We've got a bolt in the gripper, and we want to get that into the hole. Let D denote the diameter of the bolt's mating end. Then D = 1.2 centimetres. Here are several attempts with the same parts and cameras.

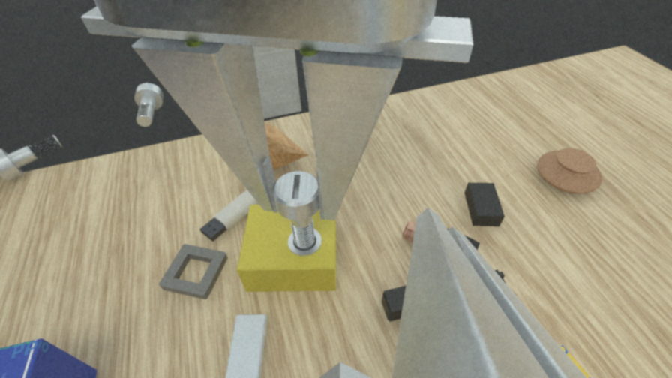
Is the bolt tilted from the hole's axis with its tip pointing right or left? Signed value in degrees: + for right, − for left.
0

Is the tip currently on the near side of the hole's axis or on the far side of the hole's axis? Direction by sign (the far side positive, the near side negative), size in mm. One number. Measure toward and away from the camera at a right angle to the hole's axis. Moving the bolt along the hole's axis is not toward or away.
0

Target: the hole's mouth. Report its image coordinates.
(304, 240)

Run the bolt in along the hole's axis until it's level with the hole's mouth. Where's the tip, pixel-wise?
(304, 240)

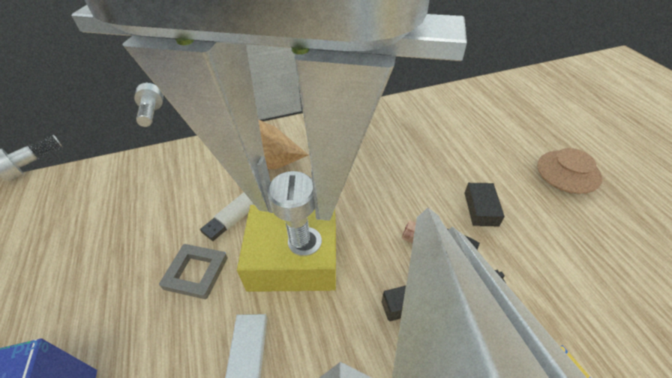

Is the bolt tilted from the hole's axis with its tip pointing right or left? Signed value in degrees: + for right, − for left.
-1

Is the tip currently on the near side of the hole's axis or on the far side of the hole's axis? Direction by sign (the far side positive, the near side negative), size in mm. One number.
1

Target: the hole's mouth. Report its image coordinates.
(304, 240)

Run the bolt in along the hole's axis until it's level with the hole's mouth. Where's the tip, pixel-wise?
(299, 240)

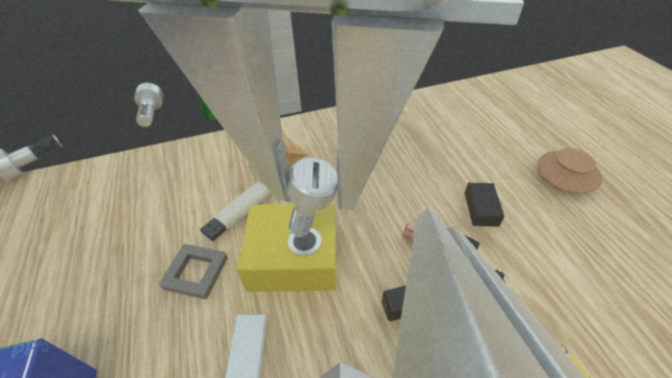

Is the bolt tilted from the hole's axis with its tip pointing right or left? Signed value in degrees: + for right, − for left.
-14

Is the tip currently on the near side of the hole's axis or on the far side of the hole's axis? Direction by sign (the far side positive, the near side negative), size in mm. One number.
0

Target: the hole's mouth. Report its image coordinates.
(304, 240)

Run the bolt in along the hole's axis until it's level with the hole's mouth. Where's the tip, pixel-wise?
(301, 241)

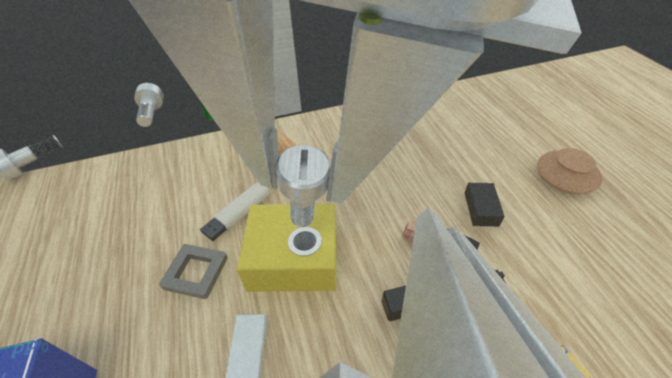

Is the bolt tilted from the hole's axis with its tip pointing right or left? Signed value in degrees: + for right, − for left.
-5

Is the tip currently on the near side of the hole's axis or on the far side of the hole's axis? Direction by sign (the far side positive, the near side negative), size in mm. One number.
-2

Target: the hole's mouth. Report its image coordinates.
(304, 240)

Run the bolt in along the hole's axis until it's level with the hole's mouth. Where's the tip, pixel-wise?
(306, 244)

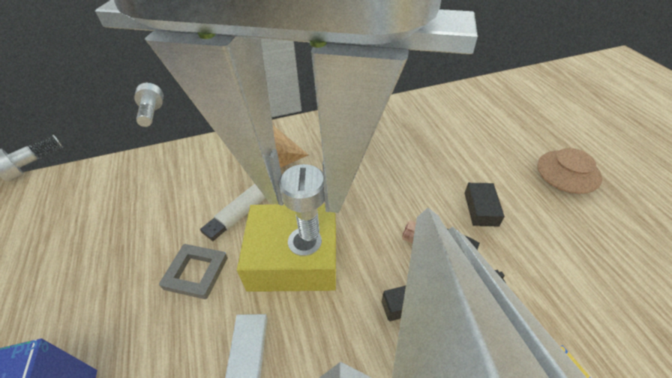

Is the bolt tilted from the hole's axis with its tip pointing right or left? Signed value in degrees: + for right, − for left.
0

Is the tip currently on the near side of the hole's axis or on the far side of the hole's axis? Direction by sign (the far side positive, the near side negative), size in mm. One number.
4

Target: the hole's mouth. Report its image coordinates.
(304, 240)

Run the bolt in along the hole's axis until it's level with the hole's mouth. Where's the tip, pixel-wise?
(309, 233)

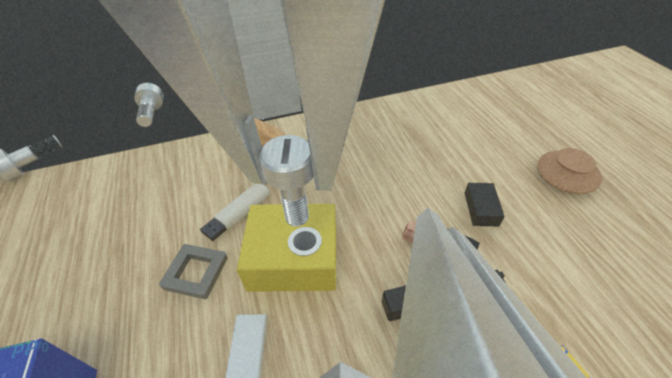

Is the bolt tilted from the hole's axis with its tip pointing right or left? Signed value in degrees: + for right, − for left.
0

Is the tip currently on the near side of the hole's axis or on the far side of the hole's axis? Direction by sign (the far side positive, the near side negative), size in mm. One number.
-4

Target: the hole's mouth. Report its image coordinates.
(304, 240)

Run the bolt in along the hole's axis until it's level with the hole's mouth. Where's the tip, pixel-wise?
(302, 246)

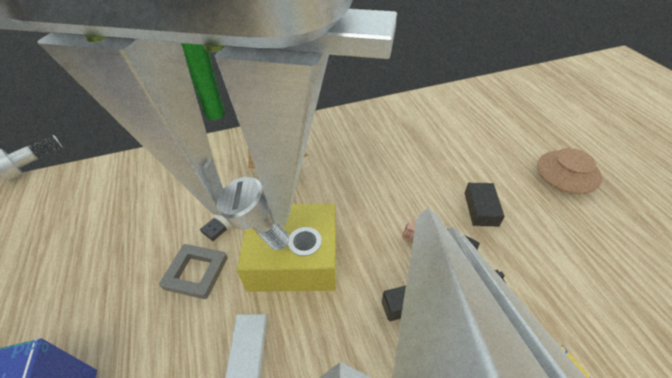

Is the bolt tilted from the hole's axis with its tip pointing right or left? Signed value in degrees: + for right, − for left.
17

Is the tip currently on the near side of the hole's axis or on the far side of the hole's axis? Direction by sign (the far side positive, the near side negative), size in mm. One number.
-1

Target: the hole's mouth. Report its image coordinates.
(304, 240)

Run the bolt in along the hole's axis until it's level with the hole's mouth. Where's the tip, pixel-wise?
(281, 247)

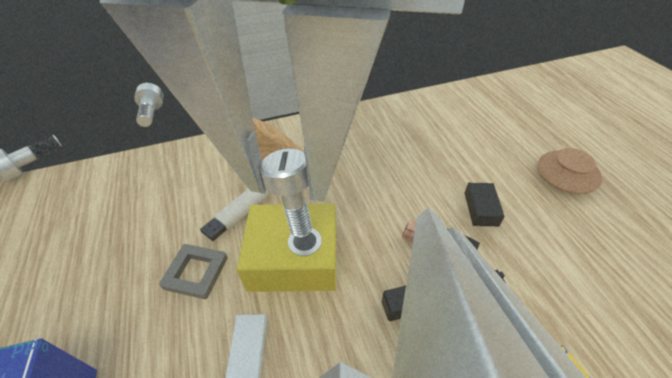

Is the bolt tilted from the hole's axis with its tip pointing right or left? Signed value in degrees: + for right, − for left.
4

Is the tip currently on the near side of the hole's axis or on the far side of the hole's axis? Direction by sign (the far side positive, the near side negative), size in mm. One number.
-2

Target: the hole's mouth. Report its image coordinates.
(304, 240)

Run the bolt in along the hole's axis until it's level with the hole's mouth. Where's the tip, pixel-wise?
(303, 244)
